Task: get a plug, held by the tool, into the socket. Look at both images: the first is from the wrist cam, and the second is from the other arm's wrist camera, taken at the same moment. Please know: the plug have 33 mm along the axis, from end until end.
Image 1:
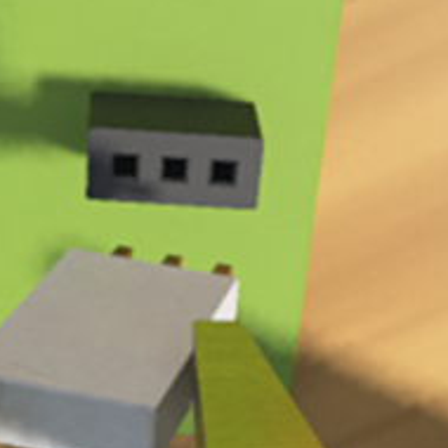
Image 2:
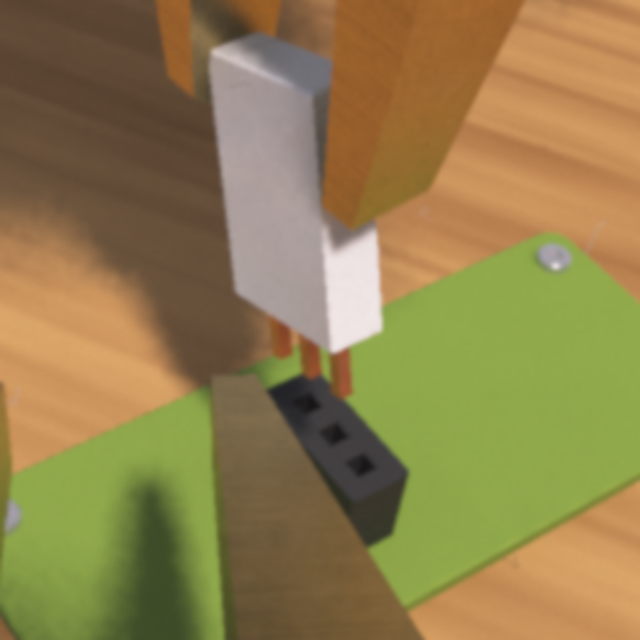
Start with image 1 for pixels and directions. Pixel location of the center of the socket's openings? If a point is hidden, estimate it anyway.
x=174, y=169
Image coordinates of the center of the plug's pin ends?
x=174, y=262
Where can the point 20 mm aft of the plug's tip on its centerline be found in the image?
x=109, y=349
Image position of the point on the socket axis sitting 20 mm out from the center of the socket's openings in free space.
x=181, y=251
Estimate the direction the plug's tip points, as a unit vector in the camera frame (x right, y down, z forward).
[0.26, -0.46, 0.85]
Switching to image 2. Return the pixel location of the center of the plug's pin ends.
x=311, y=373
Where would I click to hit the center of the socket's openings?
x=333, y=432
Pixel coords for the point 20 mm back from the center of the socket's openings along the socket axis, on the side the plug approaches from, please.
x=357, y=306
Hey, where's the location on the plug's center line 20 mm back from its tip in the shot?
x=296, y=197
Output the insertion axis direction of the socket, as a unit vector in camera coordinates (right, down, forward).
[-0.06, 0.62, 0.78]
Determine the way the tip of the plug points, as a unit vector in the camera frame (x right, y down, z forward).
[0.11, 0.81, 0.58]
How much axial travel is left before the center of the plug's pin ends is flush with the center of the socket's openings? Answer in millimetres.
12.4 mm
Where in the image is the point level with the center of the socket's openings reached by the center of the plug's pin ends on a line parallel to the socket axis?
x=299, y=448
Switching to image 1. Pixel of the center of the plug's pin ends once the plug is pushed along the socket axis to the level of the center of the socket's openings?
x=170, y=211
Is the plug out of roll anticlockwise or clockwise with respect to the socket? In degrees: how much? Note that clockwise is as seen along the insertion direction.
Anticlockwise, 1 deg
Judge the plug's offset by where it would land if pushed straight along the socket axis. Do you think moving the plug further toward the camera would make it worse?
No
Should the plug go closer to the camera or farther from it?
Closer
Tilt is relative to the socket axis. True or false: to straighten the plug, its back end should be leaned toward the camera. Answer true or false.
false
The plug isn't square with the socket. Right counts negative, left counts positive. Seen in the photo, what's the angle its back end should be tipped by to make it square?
-18°
